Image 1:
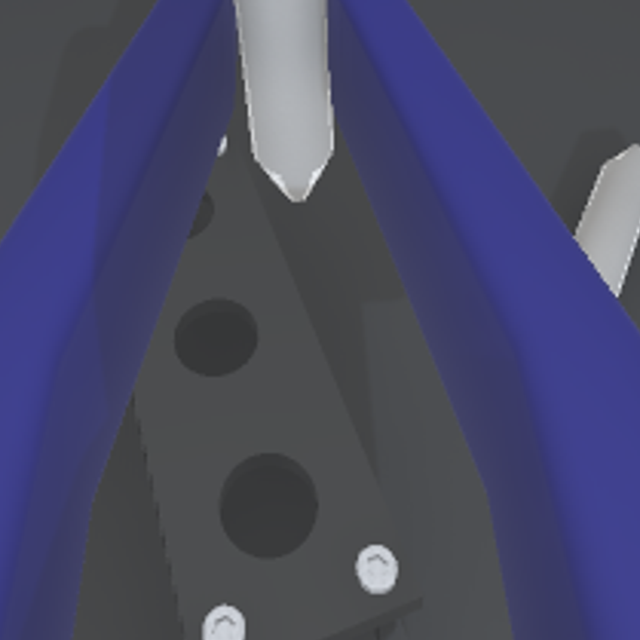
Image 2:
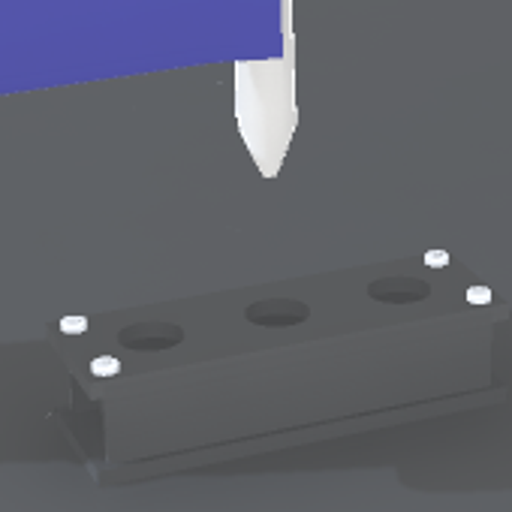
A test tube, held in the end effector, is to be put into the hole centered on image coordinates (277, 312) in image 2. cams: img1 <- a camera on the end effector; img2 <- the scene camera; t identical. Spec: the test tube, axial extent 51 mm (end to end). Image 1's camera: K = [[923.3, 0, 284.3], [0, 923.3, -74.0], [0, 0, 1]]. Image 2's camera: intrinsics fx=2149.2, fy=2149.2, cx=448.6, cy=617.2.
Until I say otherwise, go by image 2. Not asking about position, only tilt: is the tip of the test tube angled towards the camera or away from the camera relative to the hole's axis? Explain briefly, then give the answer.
If it were straight, the test tube would be seen about 69° from end-on
It's seen about 72° from end-on
Its rear end leans 72 - 69 = 3° away from the camera, so its tip points towards the camera
Answer: Towards
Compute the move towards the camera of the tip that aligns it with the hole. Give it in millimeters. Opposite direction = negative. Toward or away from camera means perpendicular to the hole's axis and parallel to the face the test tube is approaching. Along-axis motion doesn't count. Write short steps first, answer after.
Image 2: tip at (269, 174), hole at (277, 312)
Image 1: tip at (297, 194), hole at (216, 336)
Let g be the gap along the axis, d the offset away from image 2's camera, and s the offset to the right in image 2
s ≈ -0.6 mm
In image 2 it looks 31.0 mm out along the axis: 0.91 g + 0.42 d = 31.0
In image 1 it looks 15.7 mm across the axis (right is positive): -0.99 d + 0.16 s = 15.7
Solving: g = 41.4 mm, d = -16.0 mm
Answer: -16.0
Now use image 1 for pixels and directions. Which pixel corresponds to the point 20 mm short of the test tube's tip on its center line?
(289, 108)
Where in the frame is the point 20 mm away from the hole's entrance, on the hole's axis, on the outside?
(210, 271)
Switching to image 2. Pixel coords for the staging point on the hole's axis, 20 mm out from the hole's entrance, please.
(274, 235)
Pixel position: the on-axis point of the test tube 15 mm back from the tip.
(266, 109)
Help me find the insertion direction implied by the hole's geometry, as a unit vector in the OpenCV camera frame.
[-0.01, 0.84, 0.54]
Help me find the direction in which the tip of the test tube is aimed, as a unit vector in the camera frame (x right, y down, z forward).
[0.00, 0.87, 0.49]
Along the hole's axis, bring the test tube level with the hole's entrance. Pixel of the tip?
(276, 340)
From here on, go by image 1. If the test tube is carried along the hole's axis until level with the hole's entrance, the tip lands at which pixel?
(298, 339)
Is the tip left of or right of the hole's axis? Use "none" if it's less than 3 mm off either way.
Right
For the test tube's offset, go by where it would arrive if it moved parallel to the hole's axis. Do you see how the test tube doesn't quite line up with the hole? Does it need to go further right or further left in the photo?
It needs to go further left.
